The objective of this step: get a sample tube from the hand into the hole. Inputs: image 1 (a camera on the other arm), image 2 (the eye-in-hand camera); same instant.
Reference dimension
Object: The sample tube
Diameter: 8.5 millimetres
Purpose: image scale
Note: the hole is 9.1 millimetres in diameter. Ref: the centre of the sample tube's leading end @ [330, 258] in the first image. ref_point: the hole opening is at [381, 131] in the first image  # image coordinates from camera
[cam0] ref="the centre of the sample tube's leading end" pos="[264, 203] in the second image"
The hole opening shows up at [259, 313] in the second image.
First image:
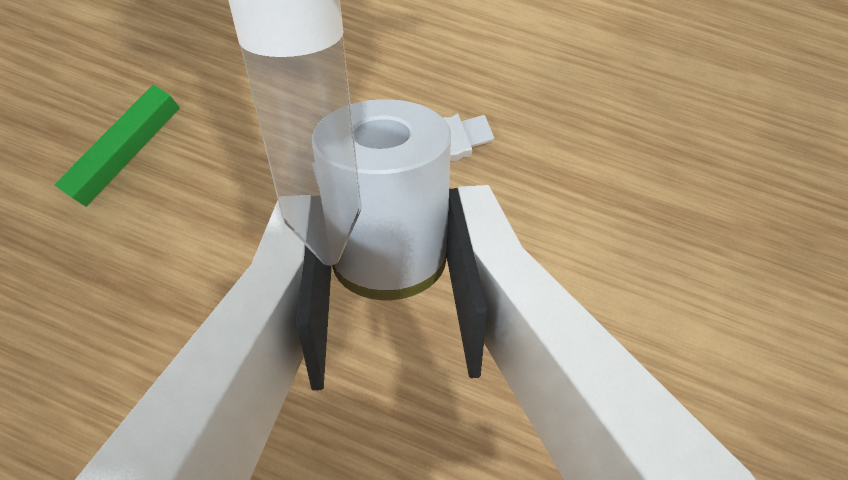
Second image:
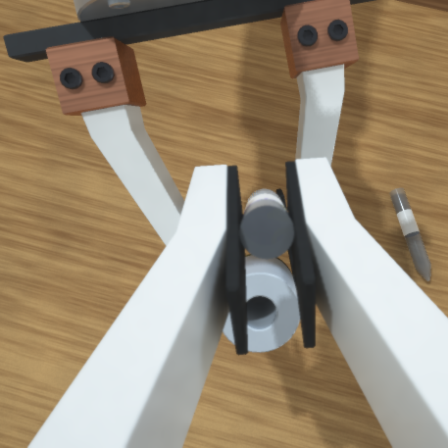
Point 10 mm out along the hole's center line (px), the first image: [377, 71]
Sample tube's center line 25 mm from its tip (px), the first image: [294, 53]
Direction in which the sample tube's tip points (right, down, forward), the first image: [0.00, 0.73, 0.68]
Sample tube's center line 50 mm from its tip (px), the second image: [266, 229]
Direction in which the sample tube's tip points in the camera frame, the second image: [-0.08, -0.10, 0.99]
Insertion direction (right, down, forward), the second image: [-0.08, -0.12, 0.99]
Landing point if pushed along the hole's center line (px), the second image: [264, 203]
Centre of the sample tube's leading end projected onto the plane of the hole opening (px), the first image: [330, 259]
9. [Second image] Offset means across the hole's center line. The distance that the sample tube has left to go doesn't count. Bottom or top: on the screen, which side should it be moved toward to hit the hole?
bottom
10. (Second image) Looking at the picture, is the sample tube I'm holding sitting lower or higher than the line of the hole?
higher
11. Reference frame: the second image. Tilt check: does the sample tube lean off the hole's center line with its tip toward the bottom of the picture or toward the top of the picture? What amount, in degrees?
Down, 1 degree
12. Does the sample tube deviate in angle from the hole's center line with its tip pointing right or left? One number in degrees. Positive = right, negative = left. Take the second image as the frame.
0
